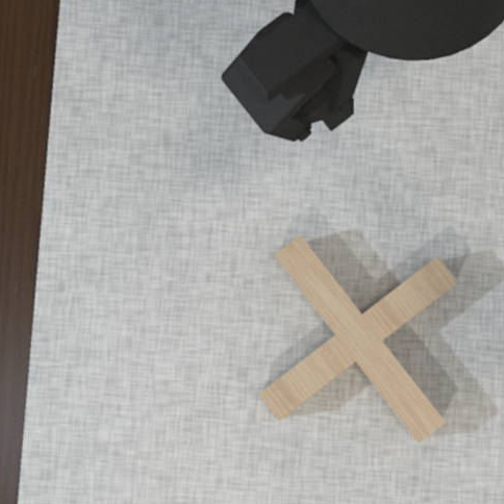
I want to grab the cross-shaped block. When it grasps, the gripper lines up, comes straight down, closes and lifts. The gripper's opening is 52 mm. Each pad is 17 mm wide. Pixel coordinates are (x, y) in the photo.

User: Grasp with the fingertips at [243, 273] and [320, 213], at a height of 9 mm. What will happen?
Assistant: It's held firmly, and lifts cleanly.
